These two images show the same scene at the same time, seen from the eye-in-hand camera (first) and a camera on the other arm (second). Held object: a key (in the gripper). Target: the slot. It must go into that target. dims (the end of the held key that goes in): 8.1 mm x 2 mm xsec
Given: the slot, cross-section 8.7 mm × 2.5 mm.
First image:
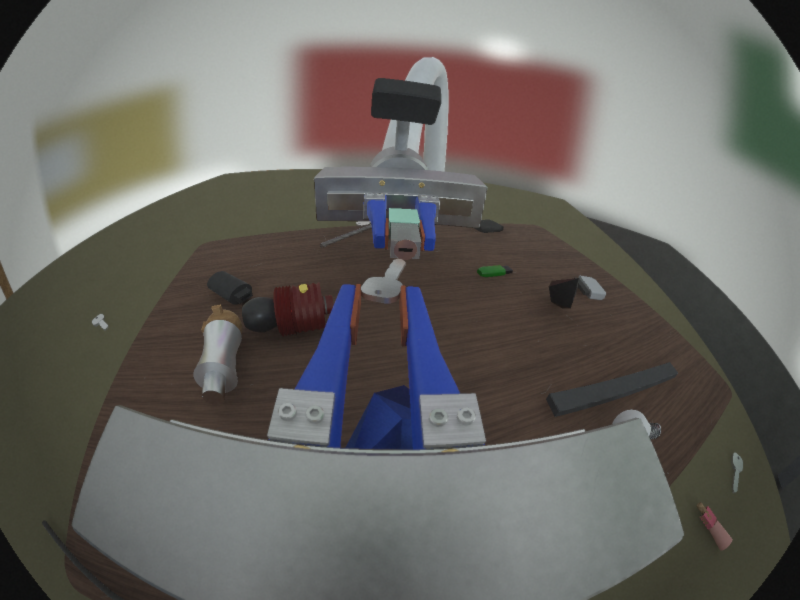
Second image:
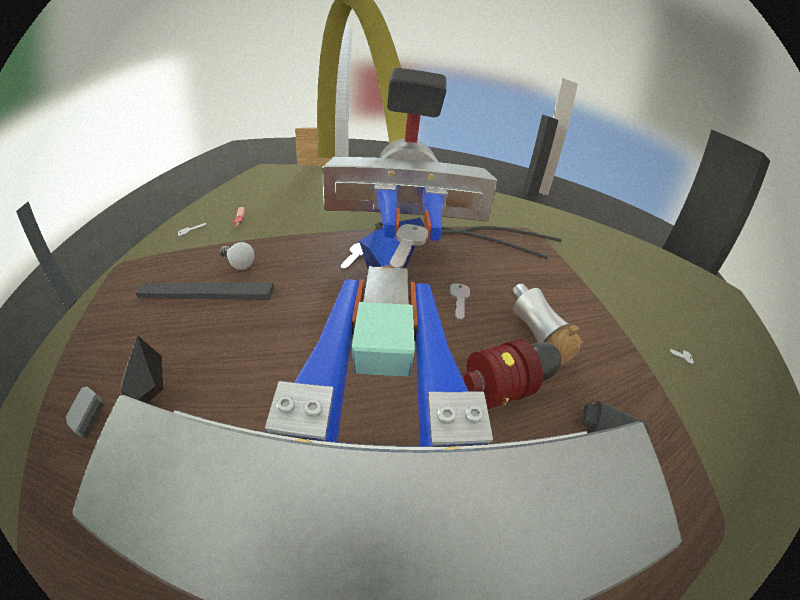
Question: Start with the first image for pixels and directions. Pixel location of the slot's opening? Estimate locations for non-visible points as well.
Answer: x=405, y=249
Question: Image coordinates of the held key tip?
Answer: x=399, y=260
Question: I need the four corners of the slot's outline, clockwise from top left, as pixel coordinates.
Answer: x=398, y=247, x=412, y=248, x=412, y=252, x=398, y=251
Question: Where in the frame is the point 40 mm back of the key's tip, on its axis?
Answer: x=378, y=294
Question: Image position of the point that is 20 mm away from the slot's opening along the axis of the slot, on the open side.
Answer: x=407, y=267
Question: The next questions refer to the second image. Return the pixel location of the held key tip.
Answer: x=395, y=268
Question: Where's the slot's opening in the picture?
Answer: x=387, y=277
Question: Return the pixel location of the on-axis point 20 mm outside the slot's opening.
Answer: x=389, y=256
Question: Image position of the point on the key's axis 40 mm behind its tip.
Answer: x=414, y=230
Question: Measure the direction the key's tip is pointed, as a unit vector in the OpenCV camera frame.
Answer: [-0.28, 0.68, -0.68]
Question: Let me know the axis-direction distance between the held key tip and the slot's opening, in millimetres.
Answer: 10.6 mm
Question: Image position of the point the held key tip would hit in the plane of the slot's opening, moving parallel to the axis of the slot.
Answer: x=395, y=280
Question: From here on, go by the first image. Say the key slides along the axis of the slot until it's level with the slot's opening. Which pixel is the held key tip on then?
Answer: x=399, y=251
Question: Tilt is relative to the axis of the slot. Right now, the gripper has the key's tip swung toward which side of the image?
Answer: Right
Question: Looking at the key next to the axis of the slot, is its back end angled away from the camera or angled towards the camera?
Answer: towards
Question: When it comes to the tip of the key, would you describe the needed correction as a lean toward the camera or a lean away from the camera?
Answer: Toward
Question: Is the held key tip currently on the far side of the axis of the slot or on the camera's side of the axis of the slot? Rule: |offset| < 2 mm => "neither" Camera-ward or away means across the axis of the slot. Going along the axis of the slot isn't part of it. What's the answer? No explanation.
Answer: neither
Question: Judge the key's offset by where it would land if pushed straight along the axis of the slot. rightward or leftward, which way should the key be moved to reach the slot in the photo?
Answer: rightward
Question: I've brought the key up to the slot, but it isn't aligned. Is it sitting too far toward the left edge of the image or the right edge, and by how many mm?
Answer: The left edge, 3.8 mm
